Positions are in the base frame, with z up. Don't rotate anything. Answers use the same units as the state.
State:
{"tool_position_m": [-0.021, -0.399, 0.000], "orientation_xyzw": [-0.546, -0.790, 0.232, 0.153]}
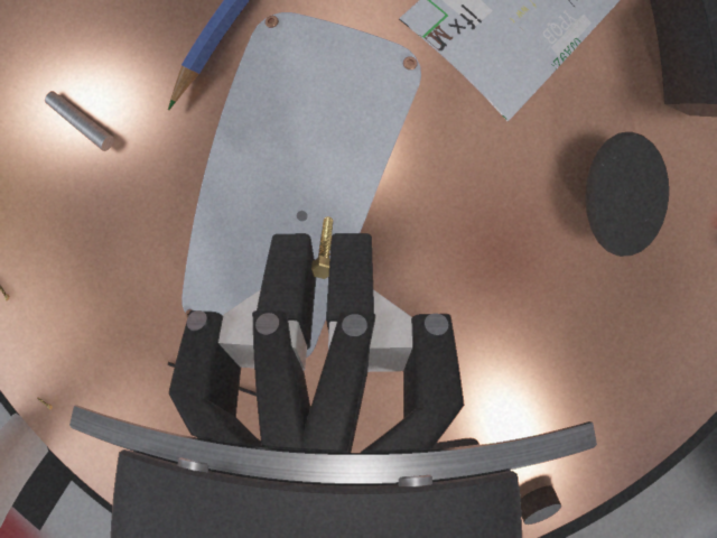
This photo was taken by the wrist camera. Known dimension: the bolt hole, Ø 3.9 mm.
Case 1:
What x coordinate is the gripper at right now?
-0.021 m
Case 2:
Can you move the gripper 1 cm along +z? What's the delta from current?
[0.000, 0.000, 0.010]
